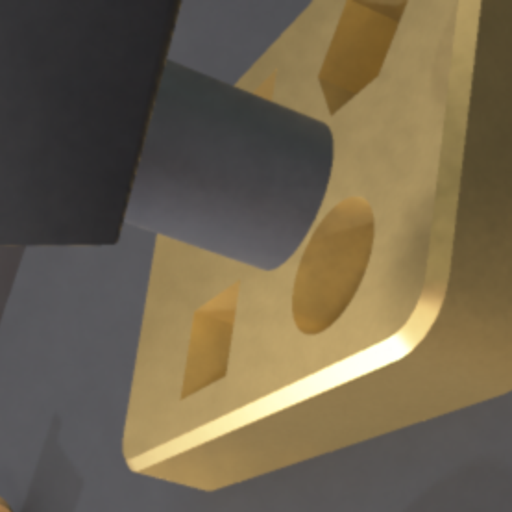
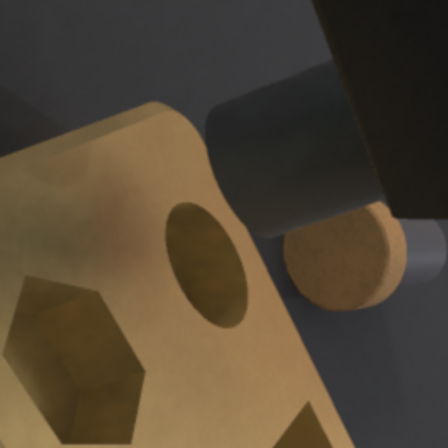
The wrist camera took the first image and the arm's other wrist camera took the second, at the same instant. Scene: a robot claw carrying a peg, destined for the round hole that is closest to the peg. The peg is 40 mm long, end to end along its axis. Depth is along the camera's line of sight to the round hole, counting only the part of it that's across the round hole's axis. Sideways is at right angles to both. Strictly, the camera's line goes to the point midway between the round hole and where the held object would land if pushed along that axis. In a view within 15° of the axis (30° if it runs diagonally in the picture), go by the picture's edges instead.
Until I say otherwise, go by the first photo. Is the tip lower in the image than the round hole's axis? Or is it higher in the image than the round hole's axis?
higher

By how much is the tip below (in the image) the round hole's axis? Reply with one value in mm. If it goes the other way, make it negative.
-5

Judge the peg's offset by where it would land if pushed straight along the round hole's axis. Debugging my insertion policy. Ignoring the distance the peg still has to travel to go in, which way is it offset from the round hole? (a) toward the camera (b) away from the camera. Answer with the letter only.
a

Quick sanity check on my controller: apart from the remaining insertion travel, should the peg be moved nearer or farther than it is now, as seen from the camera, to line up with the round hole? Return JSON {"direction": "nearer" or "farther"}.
{"direction": "farther"}

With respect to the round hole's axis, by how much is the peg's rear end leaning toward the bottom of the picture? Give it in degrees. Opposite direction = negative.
0

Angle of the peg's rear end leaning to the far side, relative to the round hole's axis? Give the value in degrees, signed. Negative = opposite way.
1

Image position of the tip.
(291, 197)

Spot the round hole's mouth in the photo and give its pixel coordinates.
(330, 266)

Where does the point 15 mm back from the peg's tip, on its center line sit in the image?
(163, 149)

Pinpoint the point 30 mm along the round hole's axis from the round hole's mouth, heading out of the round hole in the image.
(96, 182)

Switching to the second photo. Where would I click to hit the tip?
(247, 172)

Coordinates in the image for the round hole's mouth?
(209, 265)

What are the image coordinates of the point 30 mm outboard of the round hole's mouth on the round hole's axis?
(419, 191)

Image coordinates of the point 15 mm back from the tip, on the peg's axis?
(358, 131)

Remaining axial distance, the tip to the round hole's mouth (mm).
11 mm

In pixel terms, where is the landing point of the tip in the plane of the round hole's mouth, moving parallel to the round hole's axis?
(171, 201)

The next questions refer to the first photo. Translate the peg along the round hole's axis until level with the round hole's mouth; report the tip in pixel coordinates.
(377, 230)

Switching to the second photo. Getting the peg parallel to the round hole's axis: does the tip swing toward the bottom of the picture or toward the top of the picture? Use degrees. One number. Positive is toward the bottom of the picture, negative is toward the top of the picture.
1
